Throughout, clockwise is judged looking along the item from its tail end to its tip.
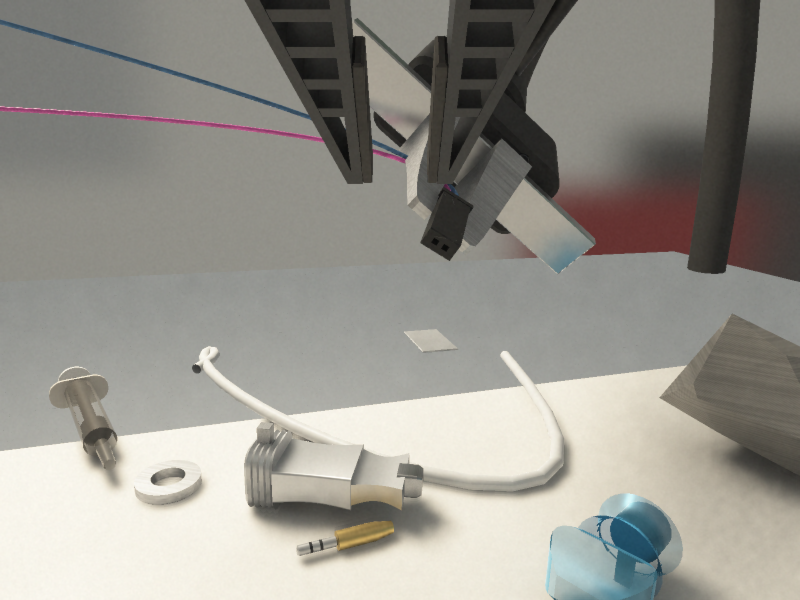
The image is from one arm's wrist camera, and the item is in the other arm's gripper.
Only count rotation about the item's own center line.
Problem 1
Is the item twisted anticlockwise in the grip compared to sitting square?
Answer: no
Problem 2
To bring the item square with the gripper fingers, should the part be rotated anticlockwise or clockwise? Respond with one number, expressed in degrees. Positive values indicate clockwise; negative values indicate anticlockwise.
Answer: -9.6
